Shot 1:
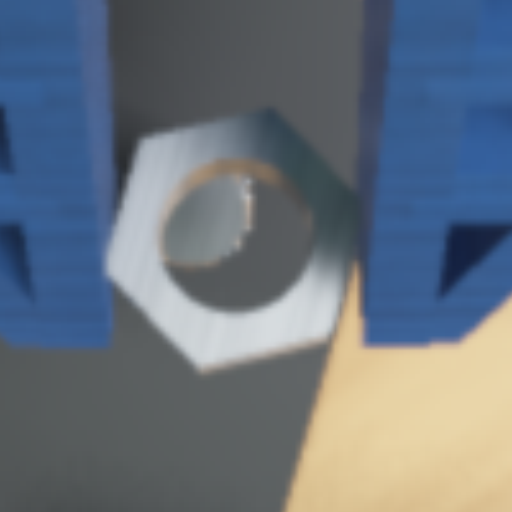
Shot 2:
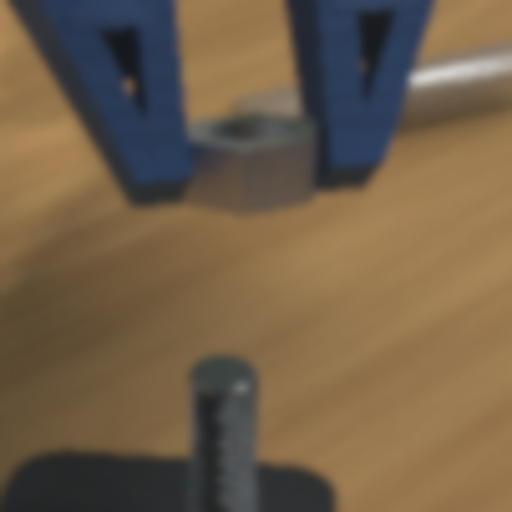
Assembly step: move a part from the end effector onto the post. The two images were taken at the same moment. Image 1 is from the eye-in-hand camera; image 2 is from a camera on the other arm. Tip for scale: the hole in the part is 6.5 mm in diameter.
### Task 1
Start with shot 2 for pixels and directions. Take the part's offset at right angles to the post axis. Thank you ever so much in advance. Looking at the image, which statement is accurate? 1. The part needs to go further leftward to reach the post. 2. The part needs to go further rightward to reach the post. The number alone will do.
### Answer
1

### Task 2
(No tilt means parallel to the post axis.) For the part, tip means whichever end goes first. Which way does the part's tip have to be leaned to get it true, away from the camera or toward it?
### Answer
Away

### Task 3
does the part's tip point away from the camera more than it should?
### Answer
no

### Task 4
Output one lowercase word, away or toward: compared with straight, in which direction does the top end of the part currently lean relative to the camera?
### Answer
away
